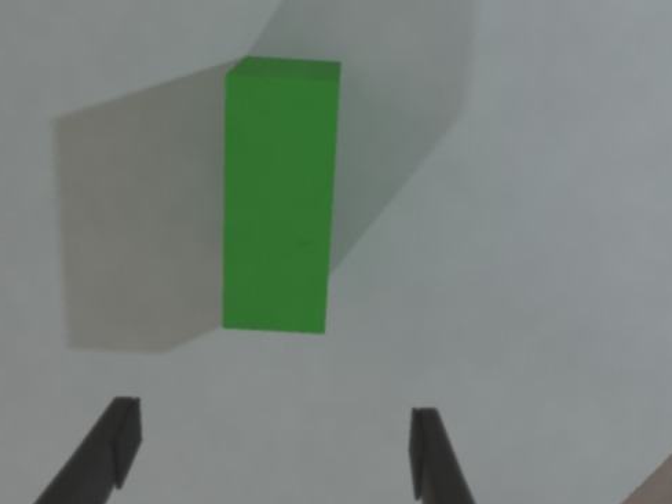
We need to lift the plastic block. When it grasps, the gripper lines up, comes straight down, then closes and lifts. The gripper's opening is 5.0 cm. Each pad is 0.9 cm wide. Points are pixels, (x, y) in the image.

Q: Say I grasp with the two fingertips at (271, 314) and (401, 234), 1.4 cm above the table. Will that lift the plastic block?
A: No.
